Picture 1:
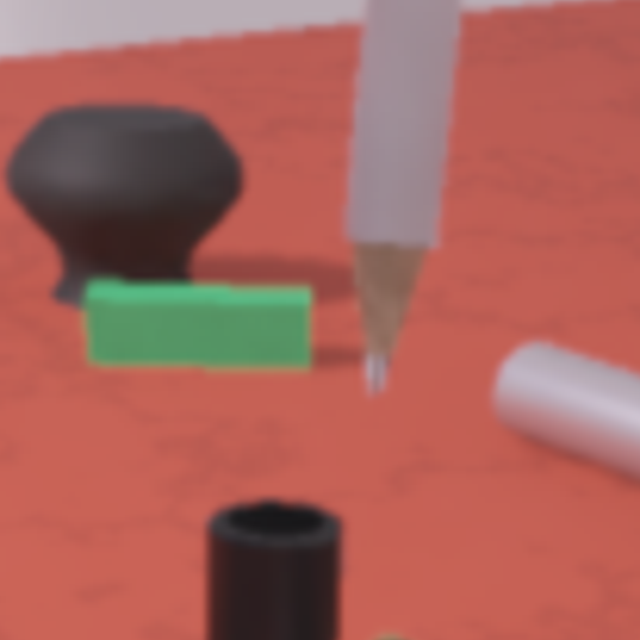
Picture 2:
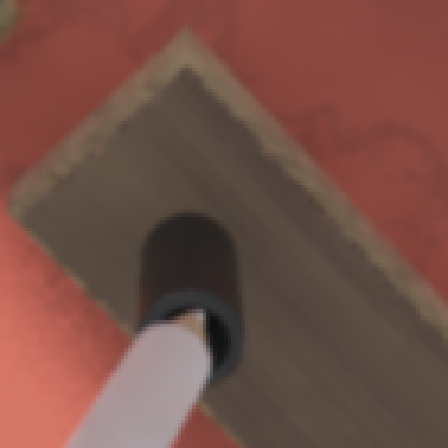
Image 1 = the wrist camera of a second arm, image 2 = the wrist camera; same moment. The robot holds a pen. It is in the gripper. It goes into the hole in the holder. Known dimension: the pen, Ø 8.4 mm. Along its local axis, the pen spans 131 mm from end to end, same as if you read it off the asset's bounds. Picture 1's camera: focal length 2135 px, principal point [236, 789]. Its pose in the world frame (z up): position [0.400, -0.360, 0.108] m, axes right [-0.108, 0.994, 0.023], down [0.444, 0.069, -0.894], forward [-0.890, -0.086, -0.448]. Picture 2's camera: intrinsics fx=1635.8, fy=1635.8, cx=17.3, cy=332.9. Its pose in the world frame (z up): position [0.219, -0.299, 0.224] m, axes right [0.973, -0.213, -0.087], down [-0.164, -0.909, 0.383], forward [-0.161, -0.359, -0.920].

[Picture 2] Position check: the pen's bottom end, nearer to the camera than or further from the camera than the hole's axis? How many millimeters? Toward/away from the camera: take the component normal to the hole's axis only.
Nearer, 9.1 mm
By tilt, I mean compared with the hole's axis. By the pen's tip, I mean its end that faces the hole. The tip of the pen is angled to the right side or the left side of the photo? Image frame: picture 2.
It is angled to the right side.
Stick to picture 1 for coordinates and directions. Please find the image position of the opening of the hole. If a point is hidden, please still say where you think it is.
[276, 519]
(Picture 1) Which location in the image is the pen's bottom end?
[375, 394]
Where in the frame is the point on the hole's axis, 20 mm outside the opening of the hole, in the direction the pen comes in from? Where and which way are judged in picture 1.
[282, 310]
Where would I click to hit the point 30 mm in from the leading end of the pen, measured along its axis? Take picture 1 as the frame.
[408, 47]
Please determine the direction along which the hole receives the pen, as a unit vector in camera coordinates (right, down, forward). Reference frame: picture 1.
[-0.02, 0.89, 0.45]
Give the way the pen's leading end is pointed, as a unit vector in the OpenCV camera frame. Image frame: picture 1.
[-0.08, 0.97, 0.23]
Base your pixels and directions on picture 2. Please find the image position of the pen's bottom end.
[198, 314]
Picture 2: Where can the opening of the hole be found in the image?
[190, 342]
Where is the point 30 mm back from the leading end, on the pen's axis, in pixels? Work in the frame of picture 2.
[129, 429]
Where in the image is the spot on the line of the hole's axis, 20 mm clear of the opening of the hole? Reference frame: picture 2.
[192, 413]
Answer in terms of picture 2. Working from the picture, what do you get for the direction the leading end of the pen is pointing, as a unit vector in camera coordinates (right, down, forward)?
[0.32, -0.38, 0.87]
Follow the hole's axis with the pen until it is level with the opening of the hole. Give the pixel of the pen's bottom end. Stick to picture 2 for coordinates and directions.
[197, 272]
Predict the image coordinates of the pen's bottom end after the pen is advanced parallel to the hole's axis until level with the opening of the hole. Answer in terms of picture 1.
[367, 533]
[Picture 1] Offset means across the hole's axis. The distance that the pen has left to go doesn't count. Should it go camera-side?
No.
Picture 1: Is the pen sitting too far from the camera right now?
No
